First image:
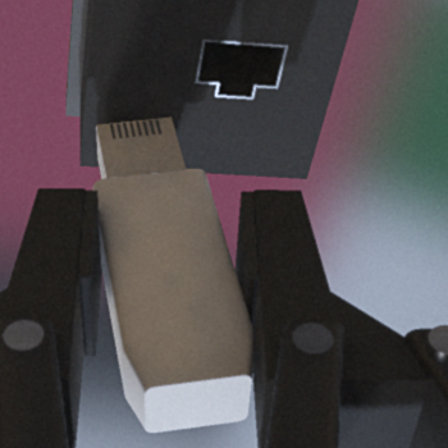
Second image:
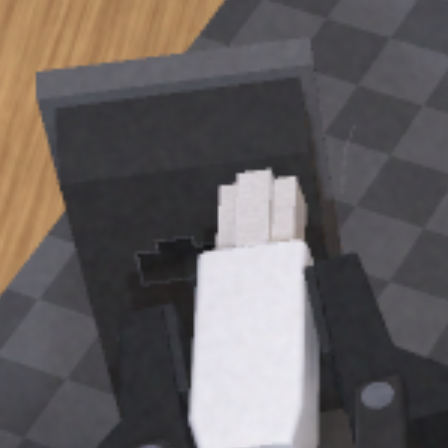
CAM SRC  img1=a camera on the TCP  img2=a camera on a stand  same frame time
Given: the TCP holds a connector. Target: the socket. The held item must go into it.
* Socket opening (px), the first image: x=241, y=64
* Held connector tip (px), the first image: x=133, y=137
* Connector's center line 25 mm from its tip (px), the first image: x=160, y=250
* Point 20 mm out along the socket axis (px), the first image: x=257, y=149
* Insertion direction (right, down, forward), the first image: [-0.04, -0.73, 0.69]
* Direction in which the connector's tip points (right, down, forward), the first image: [-0.15, -0.73, 0.67]
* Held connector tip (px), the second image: x=263, y=194
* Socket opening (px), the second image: x=179, y=263
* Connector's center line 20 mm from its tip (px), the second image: x=259, y=294
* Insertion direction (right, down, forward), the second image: [-0.20, -0.76, 0.62]
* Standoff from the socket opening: 0.8 mm
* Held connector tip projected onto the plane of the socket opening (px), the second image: x=262, y=190
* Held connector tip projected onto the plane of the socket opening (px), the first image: x=133, y=133
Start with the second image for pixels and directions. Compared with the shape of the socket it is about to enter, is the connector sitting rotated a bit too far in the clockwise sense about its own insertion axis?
No
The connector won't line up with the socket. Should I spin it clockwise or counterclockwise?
Spin it 7° clockwise.
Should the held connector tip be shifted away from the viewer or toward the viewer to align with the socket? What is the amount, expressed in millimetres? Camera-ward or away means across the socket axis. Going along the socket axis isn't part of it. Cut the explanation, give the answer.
14.8 mm away
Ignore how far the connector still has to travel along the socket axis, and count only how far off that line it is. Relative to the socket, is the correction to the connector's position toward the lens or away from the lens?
Away from the lens
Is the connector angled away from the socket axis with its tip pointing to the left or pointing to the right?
Right
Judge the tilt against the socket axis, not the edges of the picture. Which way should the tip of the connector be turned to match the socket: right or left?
Left
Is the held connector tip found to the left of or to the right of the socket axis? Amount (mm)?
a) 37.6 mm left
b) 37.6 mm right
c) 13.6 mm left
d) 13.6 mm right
d
